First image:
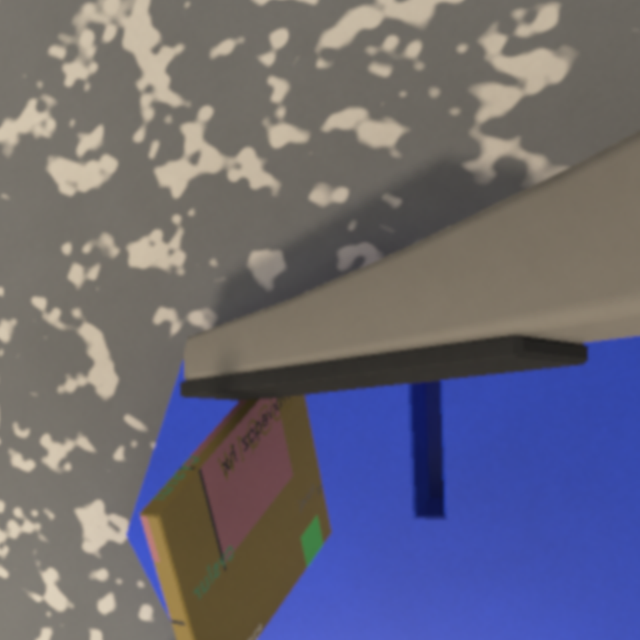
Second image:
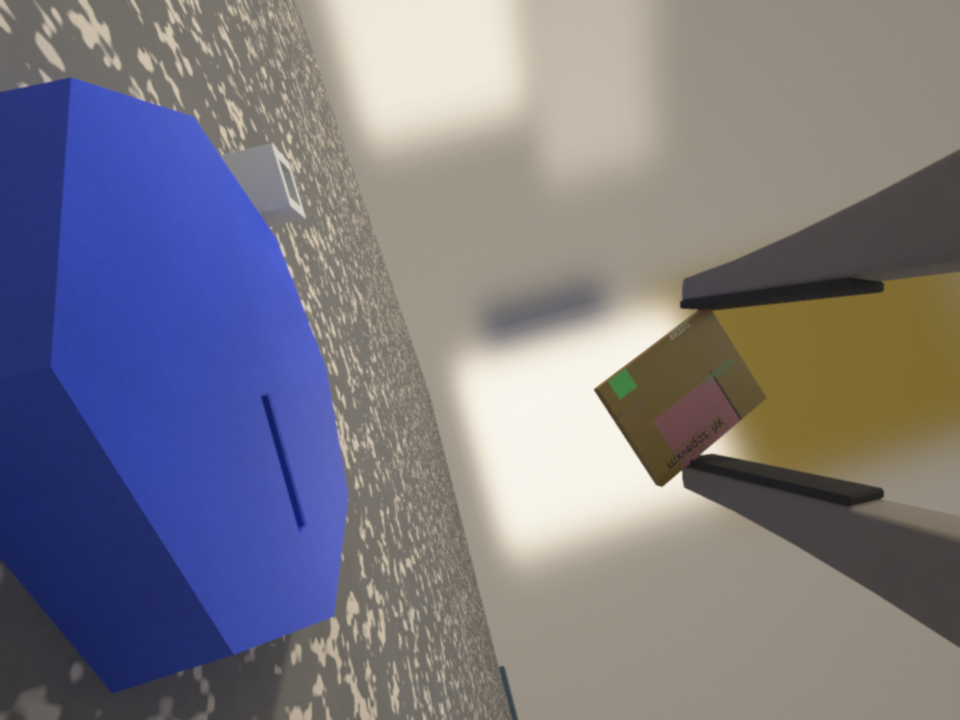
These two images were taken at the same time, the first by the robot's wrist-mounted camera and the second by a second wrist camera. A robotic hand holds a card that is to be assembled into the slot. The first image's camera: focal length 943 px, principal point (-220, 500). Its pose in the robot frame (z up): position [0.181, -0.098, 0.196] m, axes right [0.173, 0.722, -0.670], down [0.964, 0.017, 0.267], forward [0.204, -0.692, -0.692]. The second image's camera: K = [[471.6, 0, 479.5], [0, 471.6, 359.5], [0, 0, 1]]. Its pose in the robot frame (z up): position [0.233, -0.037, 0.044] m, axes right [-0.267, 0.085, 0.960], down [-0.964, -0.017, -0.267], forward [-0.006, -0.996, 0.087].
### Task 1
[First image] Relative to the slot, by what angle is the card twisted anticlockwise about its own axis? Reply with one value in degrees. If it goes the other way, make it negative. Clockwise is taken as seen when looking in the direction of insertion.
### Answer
0

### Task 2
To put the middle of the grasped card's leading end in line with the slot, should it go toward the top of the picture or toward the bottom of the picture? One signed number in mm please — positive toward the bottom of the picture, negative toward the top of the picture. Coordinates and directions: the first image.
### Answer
14

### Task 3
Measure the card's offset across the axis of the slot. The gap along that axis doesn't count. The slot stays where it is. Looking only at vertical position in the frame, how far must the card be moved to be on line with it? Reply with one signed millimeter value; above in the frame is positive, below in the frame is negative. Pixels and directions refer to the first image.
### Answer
-14 mm

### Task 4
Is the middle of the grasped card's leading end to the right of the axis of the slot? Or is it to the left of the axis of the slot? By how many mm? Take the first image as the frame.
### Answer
Left, 4 mm

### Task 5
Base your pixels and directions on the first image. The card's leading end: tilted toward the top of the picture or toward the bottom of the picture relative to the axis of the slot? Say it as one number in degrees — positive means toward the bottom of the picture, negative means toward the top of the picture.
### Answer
-20

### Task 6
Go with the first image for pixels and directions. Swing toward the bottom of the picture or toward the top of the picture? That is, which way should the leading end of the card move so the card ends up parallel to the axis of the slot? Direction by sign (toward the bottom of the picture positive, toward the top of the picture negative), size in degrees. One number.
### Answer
20

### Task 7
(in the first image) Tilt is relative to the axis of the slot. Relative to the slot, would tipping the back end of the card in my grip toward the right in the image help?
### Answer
Yes
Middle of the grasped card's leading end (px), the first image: (306, 447)
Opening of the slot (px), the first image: (427, 443)
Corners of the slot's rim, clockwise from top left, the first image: (409, 367), (439, 365), (444, 517), (415, 517)
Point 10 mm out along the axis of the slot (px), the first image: (414, 457)
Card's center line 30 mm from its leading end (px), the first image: (186, 601)
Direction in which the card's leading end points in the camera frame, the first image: [0.68, -0.55, 0.48]
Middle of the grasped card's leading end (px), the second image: (627, 438)
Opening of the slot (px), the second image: (284, 461)
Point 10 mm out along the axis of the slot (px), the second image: (336, 446)
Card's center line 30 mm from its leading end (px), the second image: (728, 356)
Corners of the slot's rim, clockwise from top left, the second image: (261, 396), (269, 394), (306, 524), (299, 532)
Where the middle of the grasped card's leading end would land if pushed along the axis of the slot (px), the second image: (306, 535)
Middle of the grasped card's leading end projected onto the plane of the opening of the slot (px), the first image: (418, 356)
